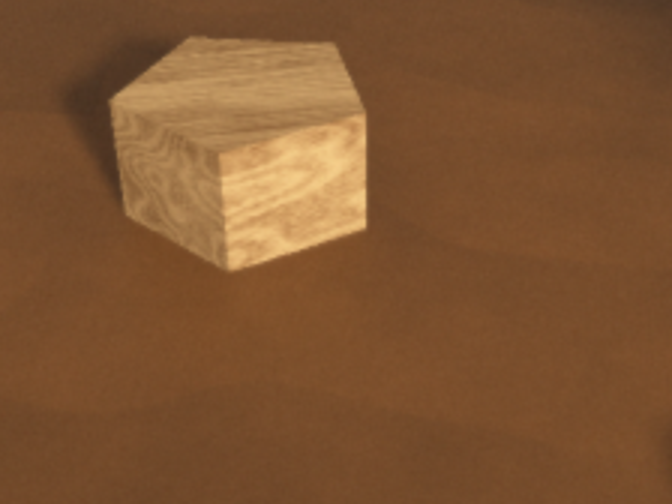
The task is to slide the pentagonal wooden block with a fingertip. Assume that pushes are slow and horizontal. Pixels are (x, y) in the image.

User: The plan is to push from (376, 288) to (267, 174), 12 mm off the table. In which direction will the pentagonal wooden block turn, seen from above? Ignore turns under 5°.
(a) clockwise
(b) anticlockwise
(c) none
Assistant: c
